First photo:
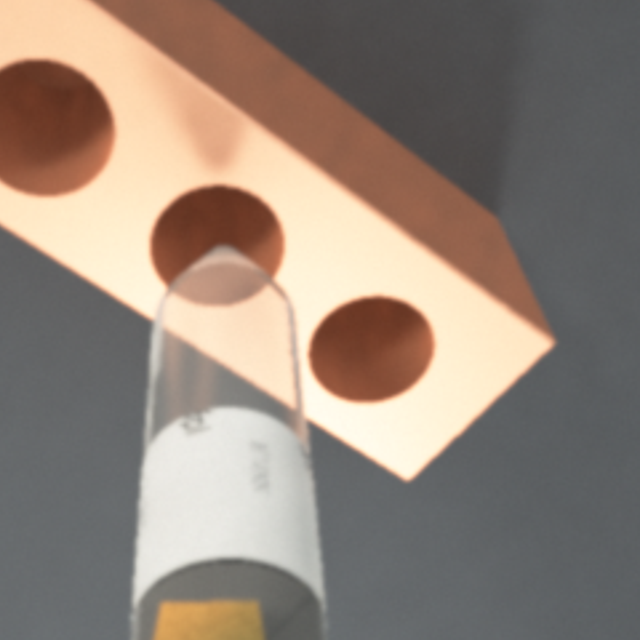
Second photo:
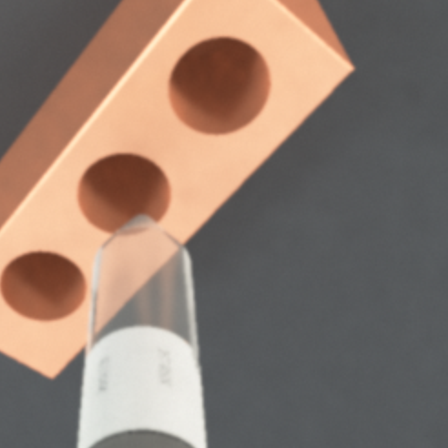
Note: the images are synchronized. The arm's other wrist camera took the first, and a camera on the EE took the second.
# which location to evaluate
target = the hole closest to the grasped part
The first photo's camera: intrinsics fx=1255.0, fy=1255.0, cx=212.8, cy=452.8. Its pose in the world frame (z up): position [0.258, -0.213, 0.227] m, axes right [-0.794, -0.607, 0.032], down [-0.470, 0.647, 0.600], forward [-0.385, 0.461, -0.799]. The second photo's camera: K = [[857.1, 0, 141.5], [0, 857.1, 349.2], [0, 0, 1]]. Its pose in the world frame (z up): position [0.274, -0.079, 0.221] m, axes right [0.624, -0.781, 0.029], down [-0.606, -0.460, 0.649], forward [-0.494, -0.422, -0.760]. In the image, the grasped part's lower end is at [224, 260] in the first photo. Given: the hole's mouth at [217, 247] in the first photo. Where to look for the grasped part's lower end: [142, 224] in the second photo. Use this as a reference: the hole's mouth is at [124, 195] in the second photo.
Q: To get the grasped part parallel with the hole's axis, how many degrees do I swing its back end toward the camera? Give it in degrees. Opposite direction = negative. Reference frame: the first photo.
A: 2
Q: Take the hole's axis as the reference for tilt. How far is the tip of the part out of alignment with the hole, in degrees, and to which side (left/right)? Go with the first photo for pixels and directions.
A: 2 degrees, right
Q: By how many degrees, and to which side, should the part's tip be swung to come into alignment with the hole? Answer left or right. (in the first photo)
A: 2 degrees, left
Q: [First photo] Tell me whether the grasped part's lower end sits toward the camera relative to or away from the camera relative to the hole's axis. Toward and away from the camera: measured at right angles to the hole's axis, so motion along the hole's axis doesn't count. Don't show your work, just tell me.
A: Toward
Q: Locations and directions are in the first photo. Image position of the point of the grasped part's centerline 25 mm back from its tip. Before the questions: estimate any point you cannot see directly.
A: [225, 354]
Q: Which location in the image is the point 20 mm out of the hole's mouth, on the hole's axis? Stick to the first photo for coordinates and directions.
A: [222, 311]
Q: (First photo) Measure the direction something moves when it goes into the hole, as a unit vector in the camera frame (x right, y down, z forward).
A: [-0.03, -0.60, 0.80]
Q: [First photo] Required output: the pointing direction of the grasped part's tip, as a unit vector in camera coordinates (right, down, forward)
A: [0.00, -0.62, 0.78]
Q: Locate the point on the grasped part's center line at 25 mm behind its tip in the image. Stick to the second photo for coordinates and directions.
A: [142, 289]
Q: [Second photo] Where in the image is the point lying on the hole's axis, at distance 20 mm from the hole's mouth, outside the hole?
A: [125, 243]
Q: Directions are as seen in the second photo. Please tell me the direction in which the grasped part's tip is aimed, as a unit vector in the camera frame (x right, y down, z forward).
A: [0.00, -0.62, 0.78]
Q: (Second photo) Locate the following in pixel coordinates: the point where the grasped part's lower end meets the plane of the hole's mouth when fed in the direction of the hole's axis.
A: [140, 198]
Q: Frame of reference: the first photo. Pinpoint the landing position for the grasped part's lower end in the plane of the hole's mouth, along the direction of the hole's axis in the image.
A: [221, 226]
